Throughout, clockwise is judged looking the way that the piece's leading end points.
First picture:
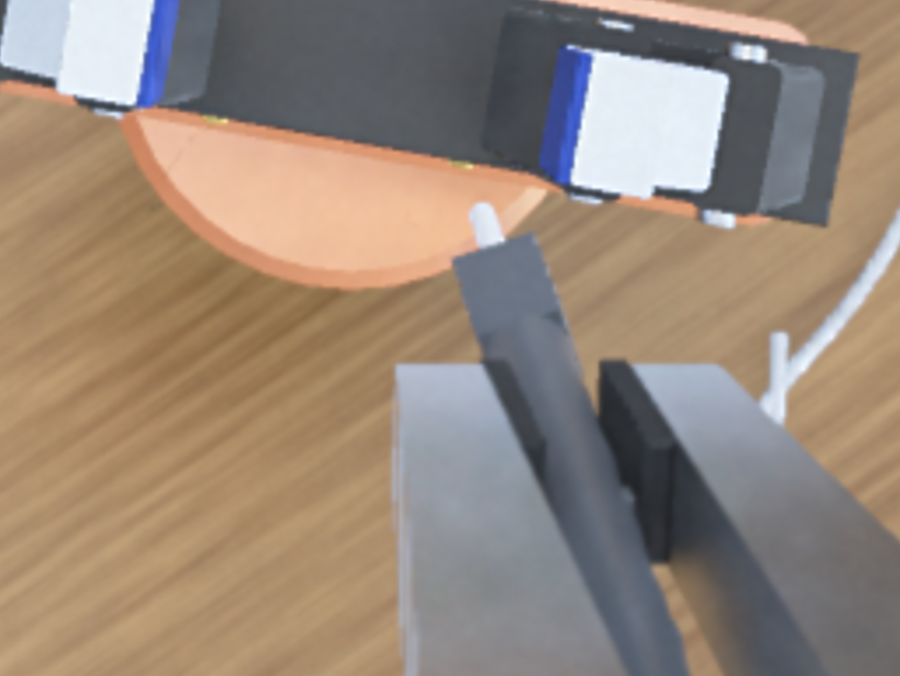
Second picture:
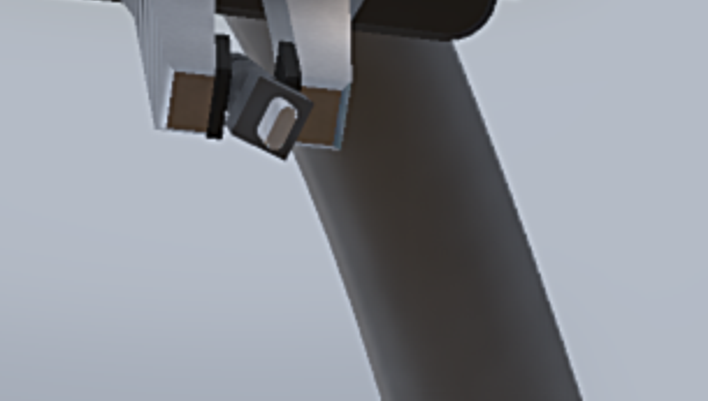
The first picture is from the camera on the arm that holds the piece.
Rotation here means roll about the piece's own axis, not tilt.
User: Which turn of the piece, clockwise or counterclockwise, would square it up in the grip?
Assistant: Clockwise
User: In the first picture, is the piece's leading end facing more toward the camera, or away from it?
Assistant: Away
